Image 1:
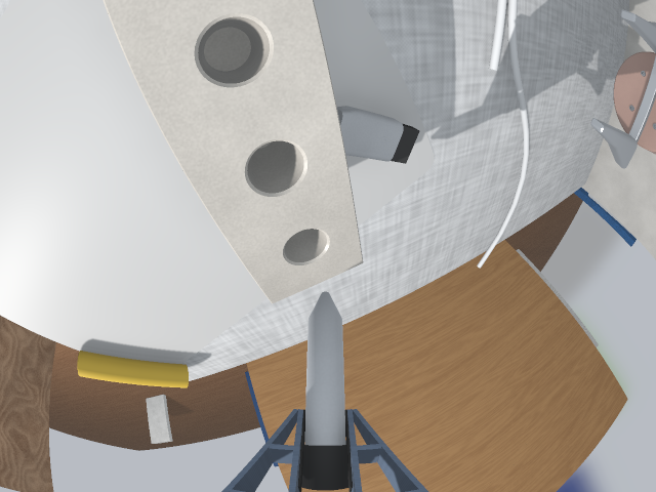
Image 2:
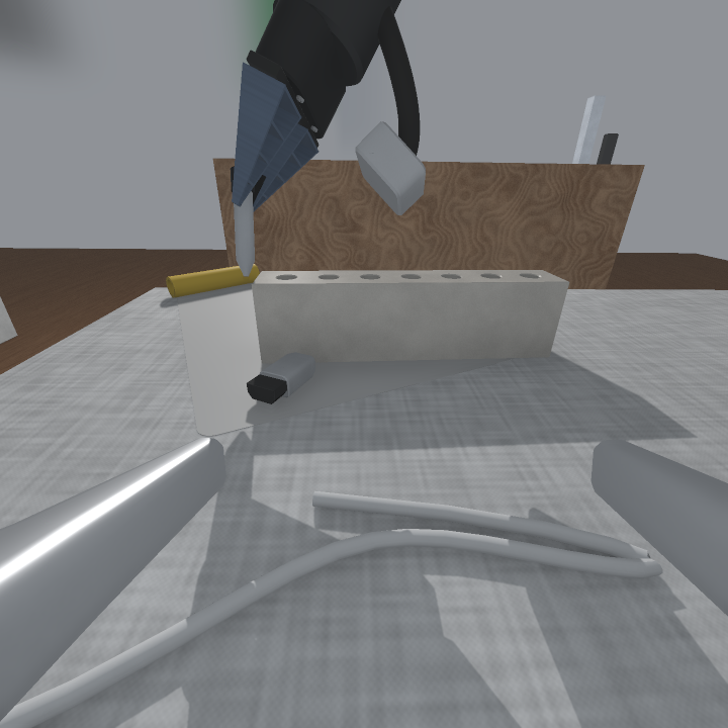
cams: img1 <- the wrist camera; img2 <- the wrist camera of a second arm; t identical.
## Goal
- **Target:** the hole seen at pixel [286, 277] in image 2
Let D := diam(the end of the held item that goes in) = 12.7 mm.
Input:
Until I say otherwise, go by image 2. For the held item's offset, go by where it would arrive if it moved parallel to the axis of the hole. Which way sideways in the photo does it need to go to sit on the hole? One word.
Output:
right
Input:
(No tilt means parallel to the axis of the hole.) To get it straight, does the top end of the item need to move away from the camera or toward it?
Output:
Toward
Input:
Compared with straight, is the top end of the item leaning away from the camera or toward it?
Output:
Away
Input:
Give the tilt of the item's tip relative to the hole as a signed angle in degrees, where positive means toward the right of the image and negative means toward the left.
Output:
-4°
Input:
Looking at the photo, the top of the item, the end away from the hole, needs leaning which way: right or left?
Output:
left
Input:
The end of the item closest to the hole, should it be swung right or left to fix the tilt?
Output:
It should be swung right.
